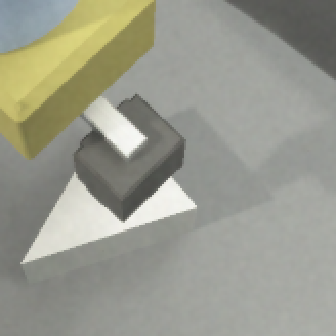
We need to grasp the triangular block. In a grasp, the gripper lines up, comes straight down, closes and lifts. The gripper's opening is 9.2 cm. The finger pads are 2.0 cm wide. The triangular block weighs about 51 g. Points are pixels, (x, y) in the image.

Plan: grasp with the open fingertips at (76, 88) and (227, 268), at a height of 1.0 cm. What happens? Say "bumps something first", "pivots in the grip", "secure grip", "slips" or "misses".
secure grip
